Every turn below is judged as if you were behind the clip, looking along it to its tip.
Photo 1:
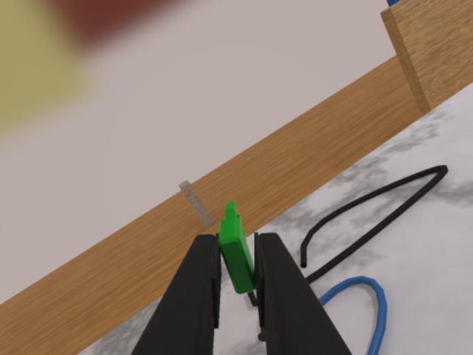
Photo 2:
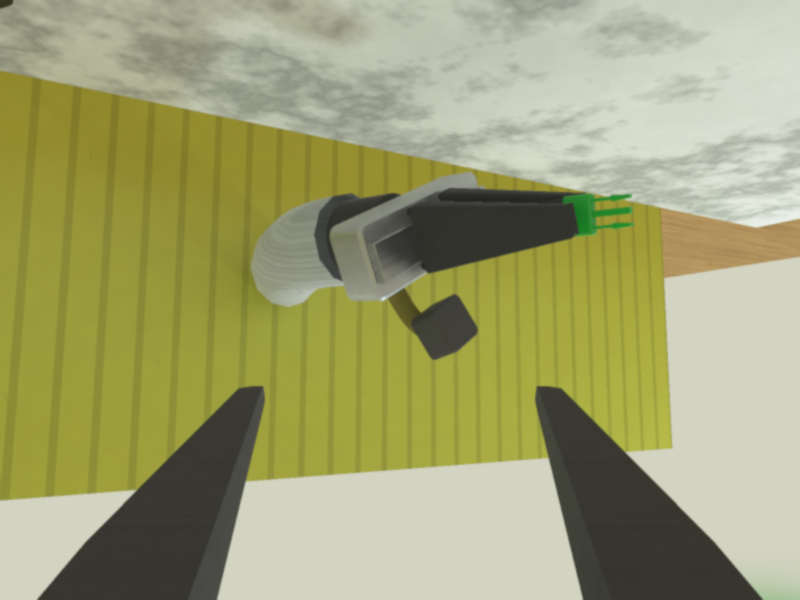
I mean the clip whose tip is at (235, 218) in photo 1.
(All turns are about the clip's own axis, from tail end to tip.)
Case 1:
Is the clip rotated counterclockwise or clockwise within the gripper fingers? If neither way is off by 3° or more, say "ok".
Counterclockwise
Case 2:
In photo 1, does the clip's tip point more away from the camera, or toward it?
Away
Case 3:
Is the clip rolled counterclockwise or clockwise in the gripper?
Counterclockwise
